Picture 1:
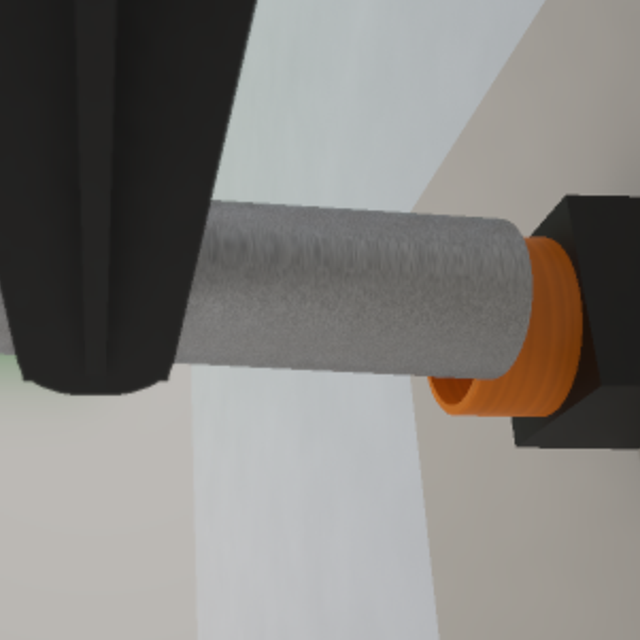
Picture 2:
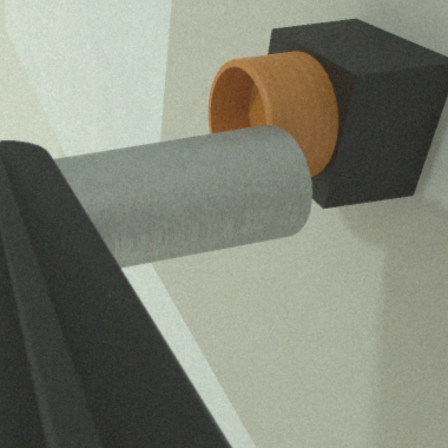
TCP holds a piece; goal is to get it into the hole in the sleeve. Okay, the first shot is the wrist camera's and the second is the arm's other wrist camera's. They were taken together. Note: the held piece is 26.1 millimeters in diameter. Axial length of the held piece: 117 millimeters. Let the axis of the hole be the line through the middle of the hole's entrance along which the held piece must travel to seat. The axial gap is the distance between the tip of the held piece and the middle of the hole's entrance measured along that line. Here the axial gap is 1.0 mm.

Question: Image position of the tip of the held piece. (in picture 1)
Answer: (493, 299)
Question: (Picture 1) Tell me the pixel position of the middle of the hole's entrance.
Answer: (451, 325)
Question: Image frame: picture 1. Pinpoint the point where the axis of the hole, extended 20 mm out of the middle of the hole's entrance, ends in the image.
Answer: (342, 323)
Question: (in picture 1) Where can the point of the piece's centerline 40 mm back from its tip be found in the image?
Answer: (250, 285)
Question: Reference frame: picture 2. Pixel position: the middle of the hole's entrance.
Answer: (236, 123)
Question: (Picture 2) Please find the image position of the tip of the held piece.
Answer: (273, 181)
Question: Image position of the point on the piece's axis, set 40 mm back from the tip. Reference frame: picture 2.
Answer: (108, 209)
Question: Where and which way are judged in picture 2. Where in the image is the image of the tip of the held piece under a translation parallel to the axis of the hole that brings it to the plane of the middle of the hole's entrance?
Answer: (278, 180)
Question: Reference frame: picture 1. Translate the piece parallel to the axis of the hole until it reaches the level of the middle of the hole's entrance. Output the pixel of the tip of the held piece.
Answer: (499, 299)
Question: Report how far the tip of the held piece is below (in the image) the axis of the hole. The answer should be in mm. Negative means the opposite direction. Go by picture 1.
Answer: -4.7
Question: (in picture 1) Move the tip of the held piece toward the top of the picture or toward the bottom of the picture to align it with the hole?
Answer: down
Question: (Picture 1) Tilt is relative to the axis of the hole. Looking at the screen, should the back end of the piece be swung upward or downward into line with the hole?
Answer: downward
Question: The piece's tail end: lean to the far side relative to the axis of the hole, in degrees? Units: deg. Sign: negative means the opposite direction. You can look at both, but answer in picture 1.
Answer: -3
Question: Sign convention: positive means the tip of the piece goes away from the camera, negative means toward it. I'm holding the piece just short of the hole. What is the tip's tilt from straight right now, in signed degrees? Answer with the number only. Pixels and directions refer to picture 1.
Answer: 3
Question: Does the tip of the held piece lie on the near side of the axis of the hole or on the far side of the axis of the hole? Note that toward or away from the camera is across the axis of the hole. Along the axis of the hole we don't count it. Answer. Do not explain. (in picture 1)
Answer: near side
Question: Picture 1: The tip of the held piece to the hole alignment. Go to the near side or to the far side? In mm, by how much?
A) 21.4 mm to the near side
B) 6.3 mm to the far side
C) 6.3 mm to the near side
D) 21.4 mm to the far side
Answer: D
